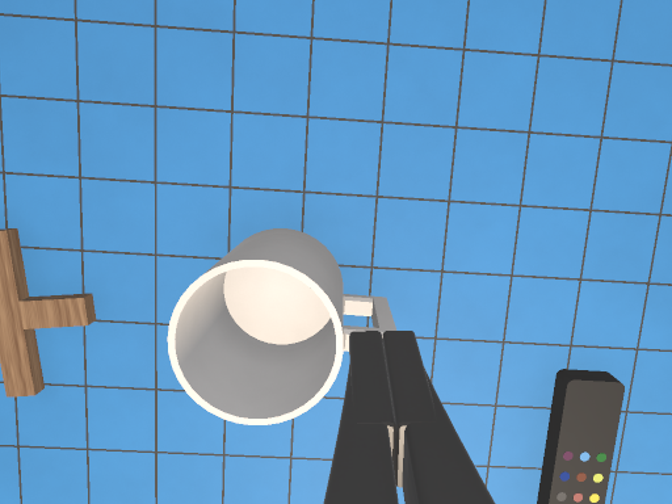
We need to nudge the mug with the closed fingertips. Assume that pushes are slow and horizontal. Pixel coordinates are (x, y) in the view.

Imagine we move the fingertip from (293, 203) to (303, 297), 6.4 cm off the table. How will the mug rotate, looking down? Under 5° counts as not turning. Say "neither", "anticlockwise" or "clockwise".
clockwise
